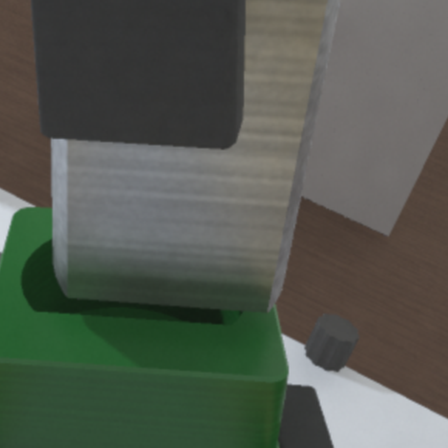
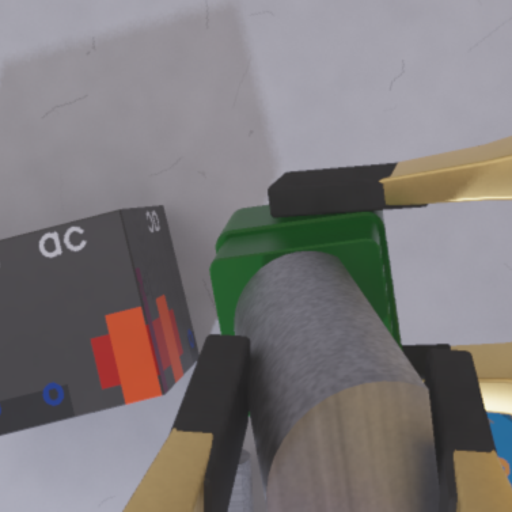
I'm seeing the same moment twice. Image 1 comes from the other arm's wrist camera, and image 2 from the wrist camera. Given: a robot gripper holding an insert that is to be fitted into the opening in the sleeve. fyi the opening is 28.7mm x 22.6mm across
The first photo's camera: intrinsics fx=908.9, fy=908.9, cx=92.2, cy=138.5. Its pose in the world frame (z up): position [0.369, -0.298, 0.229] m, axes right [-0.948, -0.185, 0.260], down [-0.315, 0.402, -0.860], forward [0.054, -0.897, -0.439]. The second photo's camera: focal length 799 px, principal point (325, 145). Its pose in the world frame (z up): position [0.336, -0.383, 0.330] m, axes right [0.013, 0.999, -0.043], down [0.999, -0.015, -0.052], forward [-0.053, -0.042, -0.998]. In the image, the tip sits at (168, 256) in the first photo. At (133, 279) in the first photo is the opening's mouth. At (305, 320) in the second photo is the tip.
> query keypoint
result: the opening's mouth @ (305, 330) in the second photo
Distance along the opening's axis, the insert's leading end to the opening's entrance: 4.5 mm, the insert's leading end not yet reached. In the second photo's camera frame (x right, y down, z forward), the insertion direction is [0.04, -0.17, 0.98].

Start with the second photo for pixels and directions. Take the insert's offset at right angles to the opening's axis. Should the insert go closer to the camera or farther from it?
Farther
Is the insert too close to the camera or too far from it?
Too close
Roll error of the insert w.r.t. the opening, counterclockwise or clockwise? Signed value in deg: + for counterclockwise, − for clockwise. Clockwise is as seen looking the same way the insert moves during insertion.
-1
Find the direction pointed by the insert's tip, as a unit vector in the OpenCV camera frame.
[-0.18, -0.15, 0.97]
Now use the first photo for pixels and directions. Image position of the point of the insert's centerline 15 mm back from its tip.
(176, 161)
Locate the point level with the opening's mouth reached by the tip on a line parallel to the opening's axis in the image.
(165, 286)
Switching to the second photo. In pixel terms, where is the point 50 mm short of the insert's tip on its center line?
(362, 451)
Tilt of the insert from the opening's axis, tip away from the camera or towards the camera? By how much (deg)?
away, 3°
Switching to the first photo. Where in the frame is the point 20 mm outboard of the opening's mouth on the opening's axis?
(144, 136)
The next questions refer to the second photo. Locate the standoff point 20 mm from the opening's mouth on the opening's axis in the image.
(298, 374)
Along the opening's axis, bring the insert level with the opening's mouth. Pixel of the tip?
(307, 311)
